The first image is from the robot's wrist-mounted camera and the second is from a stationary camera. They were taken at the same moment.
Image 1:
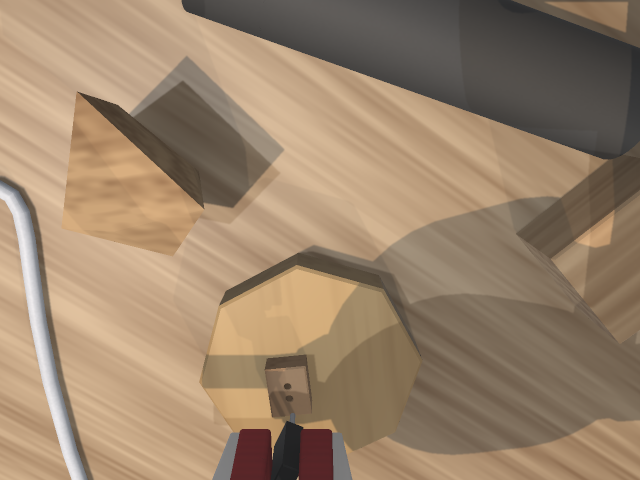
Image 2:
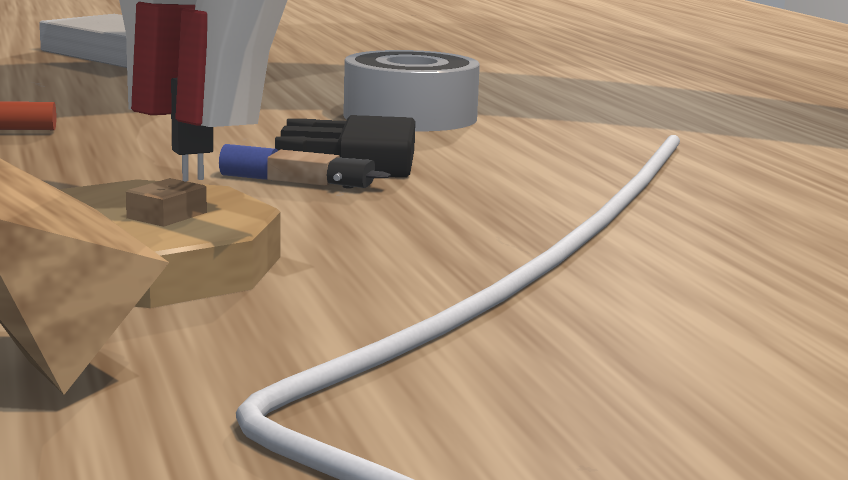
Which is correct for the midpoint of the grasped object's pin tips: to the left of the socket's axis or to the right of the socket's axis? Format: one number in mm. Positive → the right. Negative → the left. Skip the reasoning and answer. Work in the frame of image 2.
5.7
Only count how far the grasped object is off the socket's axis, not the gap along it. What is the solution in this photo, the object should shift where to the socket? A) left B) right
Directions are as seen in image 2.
A
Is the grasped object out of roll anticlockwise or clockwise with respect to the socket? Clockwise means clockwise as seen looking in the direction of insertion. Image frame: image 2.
clockwise
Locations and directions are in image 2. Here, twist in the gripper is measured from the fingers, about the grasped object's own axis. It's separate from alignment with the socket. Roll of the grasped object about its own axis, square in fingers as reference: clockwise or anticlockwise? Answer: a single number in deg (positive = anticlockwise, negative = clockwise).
-24.0
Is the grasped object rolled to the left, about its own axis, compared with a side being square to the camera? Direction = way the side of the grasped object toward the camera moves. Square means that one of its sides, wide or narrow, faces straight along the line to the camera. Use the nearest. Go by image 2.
no
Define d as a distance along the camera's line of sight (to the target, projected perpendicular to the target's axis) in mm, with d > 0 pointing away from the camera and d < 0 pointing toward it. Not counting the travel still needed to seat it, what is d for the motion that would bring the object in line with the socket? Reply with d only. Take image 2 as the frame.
-5.7
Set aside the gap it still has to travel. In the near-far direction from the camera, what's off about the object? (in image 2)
It's too far from the camera.
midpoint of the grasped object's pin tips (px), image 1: [290, 420]
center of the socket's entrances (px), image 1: [288, 392]
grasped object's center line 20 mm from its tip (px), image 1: [285, 474]
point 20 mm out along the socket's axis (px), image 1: [283, 442]
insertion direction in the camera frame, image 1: [0.00, -0.27, 0.96]
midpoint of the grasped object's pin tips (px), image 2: [193, 179]
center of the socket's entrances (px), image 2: [166, 187]
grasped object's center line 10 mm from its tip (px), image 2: [192, 135]
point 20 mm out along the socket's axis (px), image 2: [164, 95]
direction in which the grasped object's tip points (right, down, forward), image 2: [-0.03, 0.96, 0.29]
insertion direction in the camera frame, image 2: [-0.03, 0.96, 0.29]
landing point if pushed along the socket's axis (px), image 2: [193, 180]
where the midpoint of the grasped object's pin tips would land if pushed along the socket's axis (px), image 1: [290, 420]
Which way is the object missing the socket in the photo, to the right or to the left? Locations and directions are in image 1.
It's missing it to the right.
